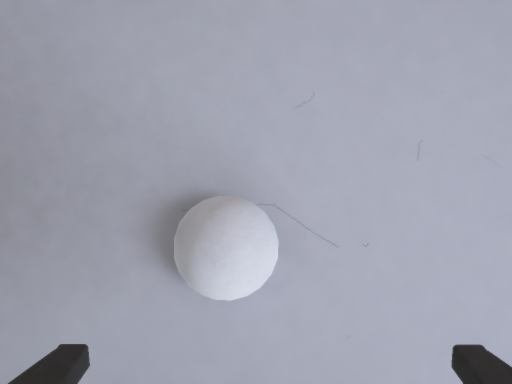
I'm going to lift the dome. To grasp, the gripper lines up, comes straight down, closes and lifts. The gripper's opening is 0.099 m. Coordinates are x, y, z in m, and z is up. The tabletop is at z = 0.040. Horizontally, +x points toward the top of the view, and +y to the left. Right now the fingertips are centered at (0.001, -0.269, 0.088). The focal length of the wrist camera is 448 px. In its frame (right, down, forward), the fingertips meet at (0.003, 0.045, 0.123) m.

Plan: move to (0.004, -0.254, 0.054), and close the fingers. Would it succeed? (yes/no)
no

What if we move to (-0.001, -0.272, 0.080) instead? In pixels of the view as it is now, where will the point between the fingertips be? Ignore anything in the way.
(278, 348)

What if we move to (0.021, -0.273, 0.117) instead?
(284, 345)

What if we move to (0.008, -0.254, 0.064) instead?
(220, 296)

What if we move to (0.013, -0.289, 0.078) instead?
(337, 299)
